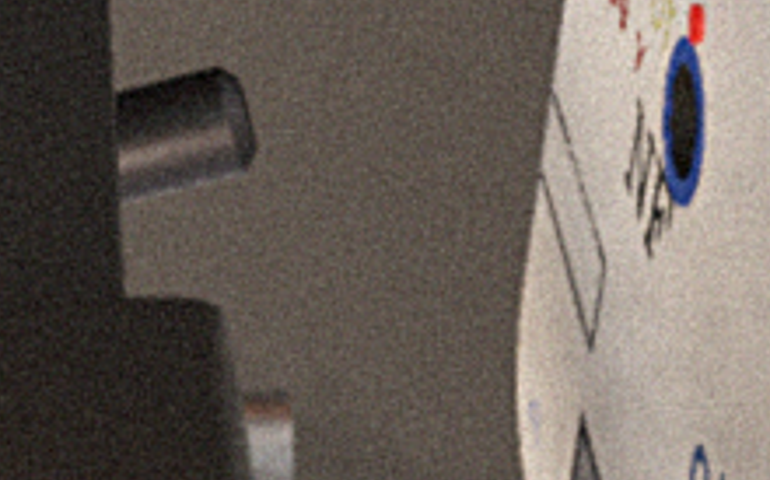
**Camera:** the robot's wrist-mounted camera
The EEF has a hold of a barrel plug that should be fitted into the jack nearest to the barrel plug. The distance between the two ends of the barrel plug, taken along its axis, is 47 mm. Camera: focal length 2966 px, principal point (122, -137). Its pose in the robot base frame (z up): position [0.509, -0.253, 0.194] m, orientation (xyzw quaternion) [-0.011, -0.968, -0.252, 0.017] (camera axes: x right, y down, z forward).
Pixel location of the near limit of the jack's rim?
(698, 122)
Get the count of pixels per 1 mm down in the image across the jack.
20.2
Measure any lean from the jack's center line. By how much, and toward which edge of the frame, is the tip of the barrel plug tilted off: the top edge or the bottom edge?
15° toward the top edge
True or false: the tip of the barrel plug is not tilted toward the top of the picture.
False
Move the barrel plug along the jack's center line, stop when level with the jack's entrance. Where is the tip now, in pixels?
(687, 125)
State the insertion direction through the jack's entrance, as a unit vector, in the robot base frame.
[-1.00, 0.06, 0.00]
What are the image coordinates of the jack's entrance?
(683, 121)
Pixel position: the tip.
(247, 115)
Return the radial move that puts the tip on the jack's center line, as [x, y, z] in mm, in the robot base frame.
[0.0, 0.2, -0.7]
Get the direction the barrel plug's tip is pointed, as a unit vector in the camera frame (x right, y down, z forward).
[0.96, -0.25, -0.08]
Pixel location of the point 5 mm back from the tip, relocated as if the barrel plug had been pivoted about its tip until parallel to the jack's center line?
(146, 113)
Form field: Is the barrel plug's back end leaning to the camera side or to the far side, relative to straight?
The back end leans 9° to the far side.
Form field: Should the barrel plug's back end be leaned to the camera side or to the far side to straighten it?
The back end should be leaned 9° to the camera side.
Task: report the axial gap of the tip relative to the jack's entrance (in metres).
0.022
